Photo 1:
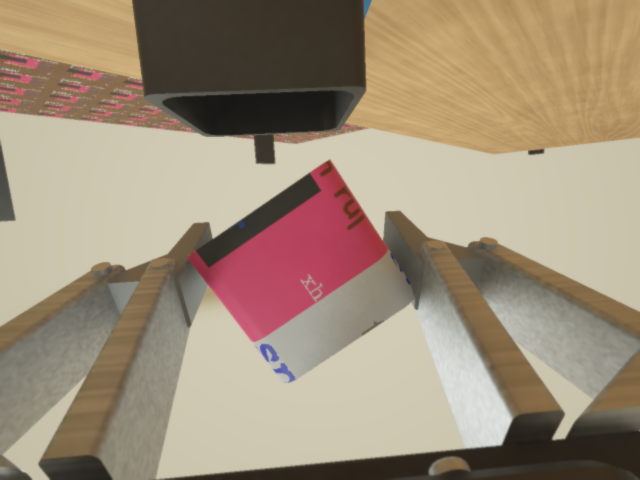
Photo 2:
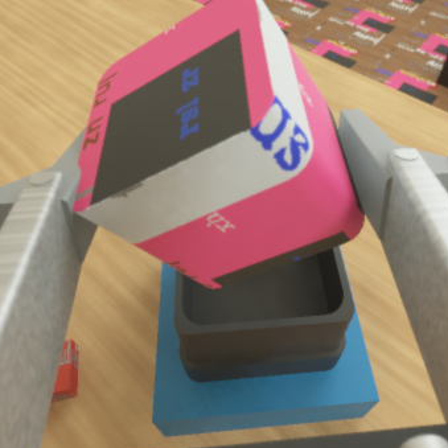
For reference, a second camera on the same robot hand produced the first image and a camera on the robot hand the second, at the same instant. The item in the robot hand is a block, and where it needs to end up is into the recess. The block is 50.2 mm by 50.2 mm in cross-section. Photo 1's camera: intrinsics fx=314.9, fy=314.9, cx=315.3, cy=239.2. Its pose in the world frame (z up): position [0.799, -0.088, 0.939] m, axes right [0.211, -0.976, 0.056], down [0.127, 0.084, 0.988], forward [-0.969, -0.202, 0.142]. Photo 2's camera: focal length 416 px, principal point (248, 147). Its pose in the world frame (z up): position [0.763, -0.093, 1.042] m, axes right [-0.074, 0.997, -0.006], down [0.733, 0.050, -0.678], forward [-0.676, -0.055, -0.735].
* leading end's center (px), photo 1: (265, 206)
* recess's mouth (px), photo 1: (266, 118)
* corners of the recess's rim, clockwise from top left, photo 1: (151, 97), (358, 89), (334, 130), (209, 136)
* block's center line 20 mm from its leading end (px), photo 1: (297, 252)
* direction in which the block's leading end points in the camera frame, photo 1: [-0.56, -0.82, -0.15]
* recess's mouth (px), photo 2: (257, 245)
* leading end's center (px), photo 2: (268, 189)
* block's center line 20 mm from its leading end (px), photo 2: (231, 152)
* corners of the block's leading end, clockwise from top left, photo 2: (199, 158), (327, 97), (371, 234), (199, 294)
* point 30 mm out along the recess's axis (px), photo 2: (258, 193)
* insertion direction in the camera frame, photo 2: [0.01, 0.68, 0.73]
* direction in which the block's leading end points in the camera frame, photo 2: [0.52, 0.55, 0.66]
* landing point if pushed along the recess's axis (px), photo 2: (265, 238)
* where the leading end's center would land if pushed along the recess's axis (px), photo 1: (258, 120)

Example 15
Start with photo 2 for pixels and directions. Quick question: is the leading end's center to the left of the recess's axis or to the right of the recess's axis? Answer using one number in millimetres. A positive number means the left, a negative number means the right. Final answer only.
-3

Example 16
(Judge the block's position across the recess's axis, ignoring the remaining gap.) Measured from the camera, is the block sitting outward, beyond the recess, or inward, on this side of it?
Outward

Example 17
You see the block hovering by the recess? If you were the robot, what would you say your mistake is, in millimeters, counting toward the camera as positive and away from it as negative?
-3 mm

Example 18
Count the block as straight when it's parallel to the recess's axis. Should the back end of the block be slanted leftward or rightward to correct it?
It should be slanted rightward.

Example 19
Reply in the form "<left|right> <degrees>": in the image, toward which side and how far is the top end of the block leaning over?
left 31

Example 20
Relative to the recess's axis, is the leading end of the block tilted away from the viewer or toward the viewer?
away

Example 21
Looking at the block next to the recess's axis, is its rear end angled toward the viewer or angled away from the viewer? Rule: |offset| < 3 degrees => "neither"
toward
